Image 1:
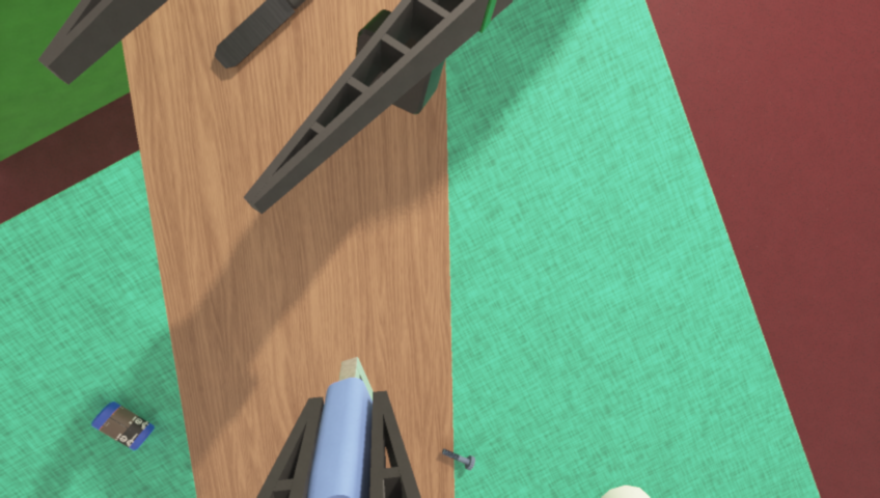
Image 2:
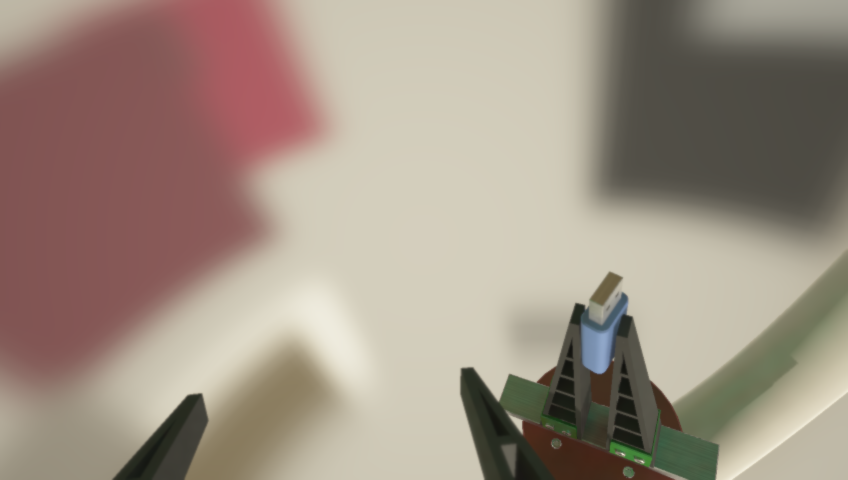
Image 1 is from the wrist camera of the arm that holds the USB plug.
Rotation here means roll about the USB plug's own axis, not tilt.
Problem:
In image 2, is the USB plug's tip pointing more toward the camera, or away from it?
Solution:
Toward

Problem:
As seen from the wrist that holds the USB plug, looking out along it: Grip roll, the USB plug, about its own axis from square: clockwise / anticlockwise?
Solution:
Anticlockwise

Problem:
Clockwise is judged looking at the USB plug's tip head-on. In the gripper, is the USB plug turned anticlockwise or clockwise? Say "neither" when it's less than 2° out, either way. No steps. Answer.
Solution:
Clockwise

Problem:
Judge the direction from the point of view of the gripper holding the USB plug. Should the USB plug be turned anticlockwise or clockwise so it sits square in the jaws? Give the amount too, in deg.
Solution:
16° clockwise

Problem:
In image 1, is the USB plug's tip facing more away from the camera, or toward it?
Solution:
Away
